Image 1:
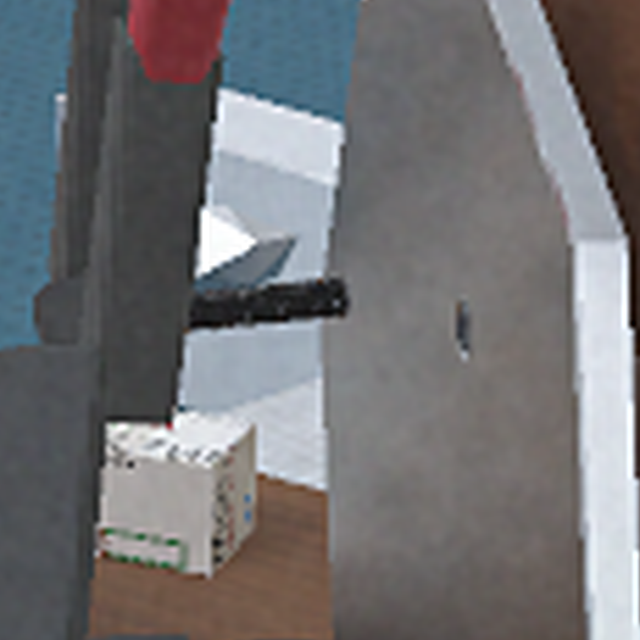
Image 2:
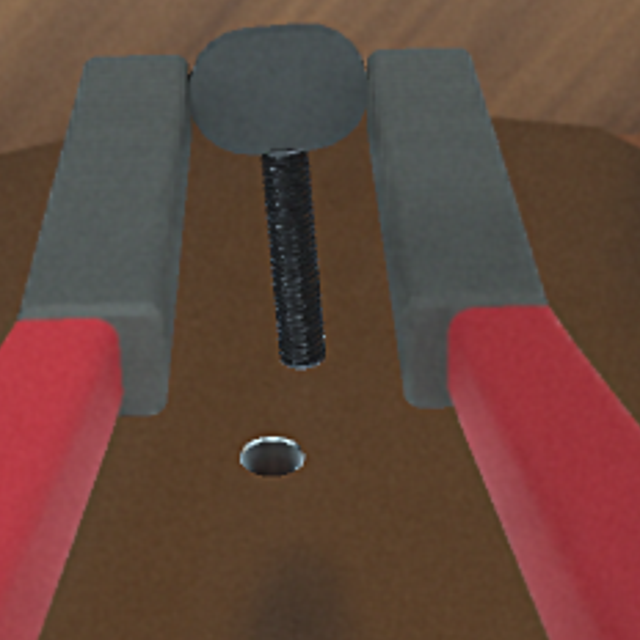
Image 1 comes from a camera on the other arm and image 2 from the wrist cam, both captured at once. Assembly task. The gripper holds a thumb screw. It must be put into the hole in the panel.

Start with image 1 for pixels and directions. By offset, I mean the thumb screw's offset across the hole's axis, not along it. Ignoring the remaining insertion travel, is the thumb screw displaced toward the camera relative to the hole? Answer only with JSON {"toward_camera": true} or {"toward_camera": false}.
{"toward_camera": false}
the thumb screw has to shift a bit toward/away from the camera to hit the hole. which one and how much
toward, 1.2 mm
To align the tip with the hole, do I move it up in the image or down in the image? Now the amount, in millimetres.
3.3 mm down
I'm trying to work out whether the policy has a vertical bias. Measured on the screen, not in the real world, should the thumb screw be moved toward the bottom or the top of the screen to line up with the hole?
Bottom
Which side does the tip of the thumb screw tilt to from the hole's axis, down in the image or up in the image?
Up
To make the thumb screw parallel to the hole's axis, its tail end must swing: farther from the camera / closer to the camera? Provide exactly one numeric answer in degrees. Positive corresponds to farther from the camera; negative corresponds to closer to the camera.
4
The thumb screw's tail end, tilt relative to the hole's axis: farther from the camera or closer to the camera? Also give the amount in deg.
4 degrees closer
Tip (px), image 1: (344, 296)
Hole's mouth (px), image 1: (463, 328)
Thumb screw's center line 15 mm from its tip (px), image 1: (187, 312)
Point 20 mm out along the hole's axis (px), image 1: (254, 335)
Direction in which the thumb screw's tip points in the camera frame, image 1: [0.96, -0.12, 0.25]
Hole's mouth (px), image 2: (272, 456)
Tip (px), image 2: (303, 357)
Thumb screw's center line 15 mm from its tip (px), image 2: (287, 191)
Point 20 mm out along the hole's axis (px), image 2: (271, 247)
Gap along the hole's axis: 11.2 mm
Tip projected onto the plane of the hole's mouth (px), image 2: (302, 473)
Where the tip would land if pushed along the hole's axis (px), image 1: (459, 293)
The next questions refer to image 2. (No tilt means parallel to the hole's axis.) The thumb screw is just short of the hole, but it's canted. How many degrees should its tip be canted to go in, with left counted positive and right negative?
+5°
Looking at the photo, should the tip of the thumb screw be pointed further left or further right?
It should be pointed further left.
